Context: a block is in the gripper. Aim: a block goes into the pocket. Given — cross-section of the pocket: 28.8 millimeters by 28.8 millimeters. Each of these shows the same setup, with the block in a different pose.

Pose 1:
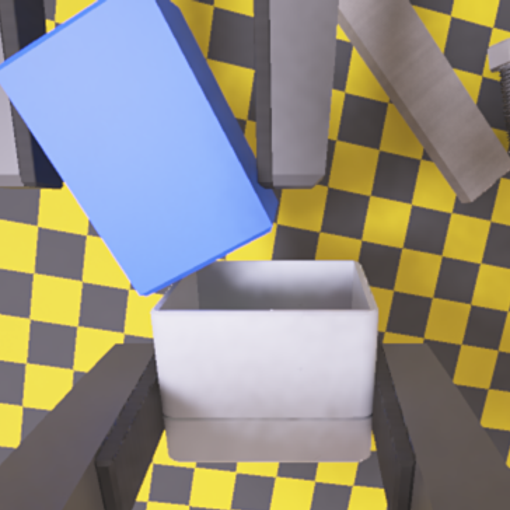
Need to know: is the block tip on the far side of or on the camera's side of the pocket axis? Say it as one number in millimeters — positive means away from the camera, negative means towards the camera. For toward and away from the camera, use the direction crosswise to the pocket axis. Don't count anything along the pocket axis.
+1.0
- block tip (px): (217, 248)

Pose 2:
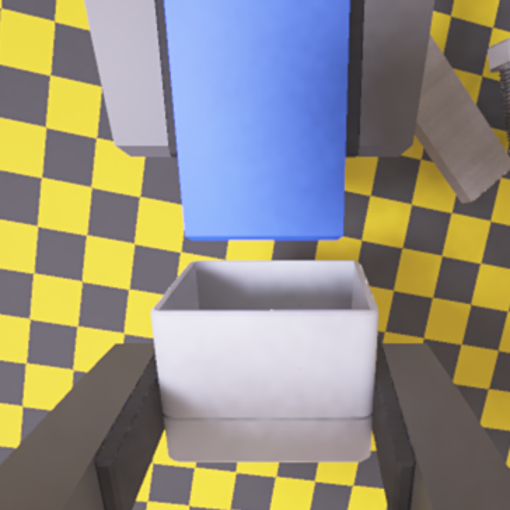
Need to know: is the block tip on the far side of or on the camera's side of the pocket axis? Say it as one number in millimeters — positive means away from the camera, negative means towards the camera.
0.0
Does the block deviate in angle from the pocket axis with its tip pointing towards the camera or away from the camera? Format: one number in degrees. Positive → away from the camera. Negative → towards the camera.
0
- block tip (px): (268, 227)

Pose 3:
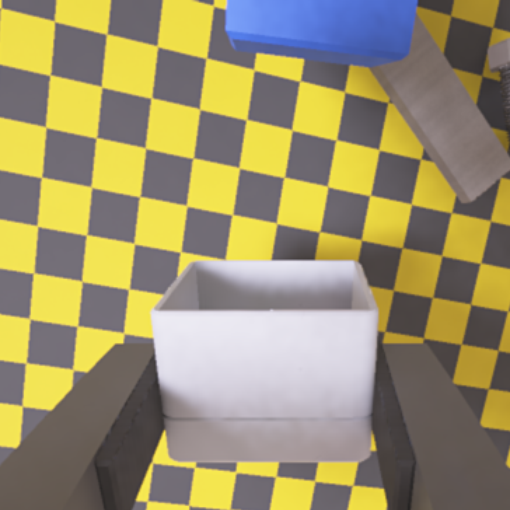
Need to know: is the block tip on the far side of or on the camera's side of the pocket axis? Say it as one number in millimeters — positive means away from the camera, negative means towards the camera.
-2.3
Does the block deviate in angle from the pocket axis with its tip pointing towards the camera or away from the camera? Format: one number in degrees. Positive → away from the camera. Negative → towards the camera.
+2
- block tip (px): (310, 55)

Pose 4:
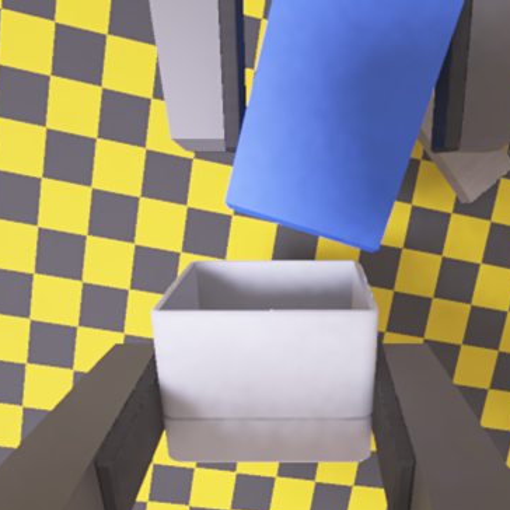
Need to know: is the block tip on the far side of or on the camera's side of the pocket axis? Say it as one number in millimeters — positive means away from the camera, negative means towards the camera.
-0.9
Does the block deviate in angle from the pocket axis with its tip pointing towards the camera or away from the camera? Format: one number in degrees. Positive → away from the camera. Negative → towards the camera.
-2
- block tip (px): (302, 222)

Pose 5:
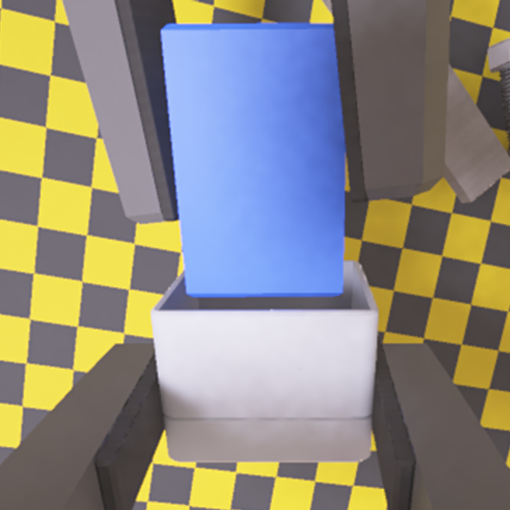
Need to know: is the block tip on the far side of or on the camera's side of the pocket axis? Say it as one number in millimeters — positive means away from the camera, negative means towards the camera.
-2.2
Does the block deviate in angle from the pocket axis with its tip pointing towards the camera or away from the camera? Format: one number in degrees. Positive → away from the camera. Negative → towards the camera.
0
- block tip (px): (269, 278)

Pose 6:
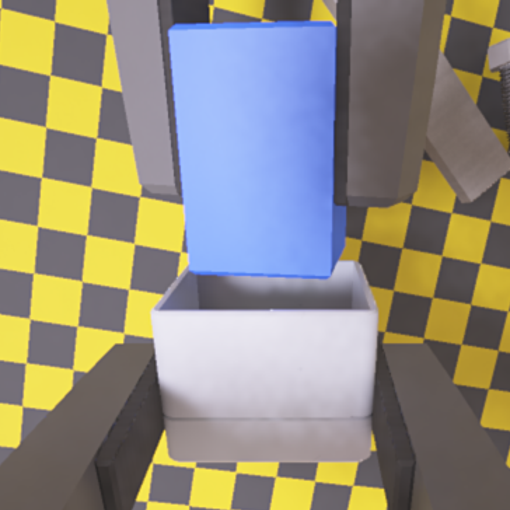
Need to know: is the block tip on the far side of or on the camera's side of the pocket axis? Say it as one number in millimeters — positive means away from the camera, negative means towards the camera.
+4.5
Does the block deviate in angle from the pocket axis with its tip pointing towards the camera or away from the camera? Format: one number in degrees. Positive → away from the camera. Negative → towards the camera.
0
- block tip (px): (274, 261)

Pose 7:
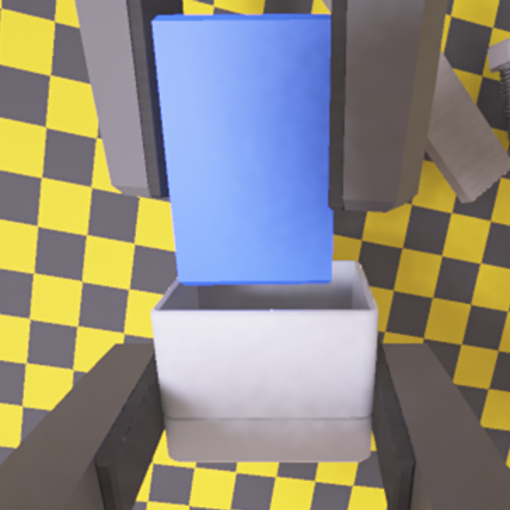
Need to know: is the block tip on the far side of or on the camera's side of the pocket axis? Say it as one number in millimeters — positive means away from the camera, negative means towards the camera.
-0.1
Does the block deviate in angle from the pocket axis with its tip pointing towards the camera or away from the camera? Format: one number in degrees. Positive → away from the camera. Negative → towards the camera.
0
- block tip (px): (260, 267)
